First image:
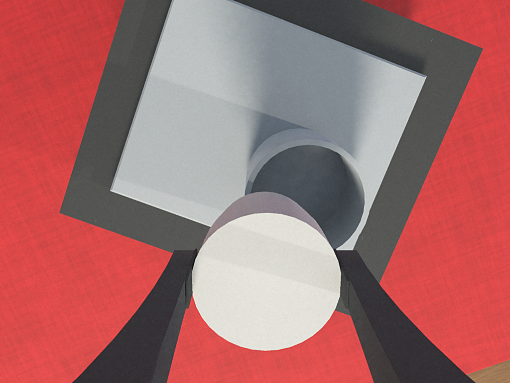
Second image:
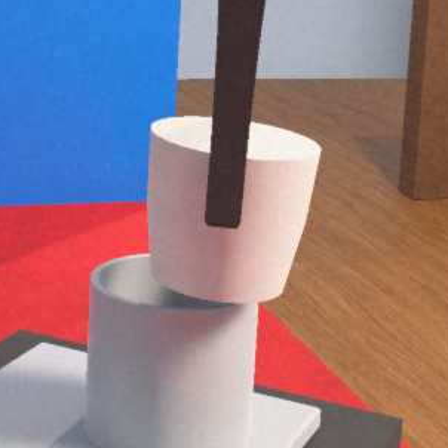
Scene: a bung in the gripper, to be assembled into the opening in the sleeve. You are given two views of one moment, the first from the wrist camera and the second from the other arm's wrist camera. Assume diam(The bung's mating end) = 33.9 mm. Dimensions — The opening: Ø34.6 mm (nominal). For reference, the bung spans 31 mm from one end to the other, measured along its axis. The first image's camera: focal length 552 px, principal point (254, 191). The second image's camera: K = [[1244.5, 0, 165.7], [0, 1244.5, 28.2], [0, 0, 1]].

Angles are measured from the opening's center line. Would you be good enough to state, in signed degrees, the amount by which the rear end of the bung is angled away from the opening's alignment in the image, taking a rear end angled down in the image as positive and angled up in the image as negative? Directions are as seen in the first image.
+4°
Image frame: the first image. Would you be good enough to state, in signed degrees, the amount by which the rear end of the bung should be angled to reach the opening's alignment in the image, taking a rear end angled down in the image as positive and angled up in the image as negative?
-4°
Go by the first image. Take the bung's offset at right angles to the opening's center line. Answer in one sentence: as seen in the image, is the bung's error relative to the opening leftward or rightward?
Its error is leftward.
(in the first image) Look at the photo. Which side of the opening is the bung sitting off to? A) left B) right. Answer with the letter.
A
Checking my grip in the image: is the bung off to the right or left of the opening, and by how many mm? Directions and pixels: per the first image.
Left, 13 mm
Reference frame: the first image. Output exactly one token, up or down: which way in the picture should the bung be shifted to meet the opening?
up
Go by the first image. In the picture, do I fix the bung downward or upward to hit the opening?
Fix it upward in the picture.
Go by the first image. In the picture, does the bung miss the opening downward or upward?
It misses downward in the picture.
